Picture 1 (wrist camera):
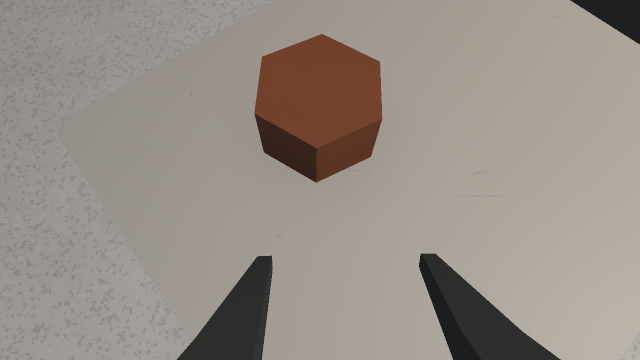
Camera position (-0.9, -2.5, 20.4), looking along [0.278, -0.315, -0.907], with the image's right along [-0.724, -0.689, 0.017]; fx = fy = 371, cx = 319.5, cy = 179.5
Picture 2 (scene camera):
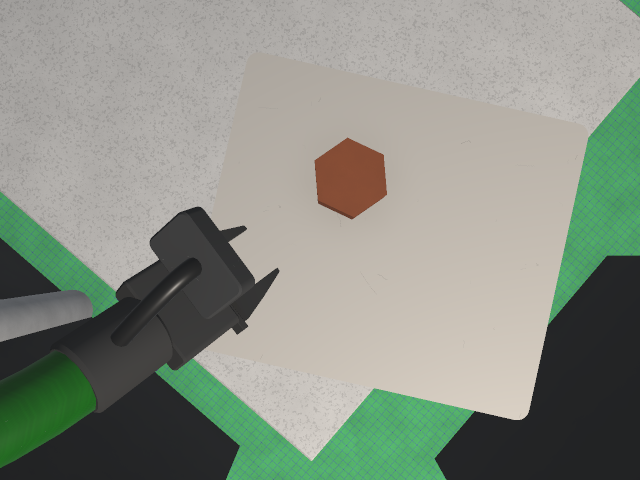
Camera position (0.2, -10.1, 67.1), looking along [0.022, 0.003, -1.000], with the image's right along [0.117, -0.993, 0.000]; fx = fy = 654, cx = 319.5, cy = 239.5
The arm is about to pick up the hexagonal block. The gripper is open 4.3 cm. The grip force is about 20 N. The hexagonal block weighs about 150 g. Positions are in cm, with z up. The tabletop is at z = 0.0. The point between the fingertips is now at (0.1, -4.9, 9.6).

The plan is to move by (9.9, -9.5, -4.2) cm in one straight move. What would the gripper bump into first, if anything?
Nothing
